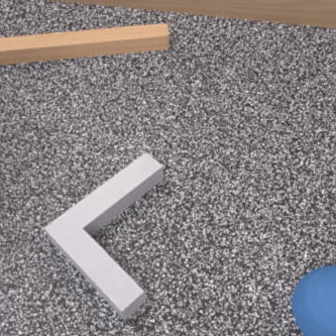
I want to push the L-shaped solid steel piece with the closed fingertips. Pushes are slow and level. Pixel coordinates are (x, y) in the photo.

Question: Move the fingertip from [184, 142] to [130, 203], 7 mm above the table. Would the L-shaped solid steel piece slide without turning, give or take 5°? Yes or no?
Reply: Yes
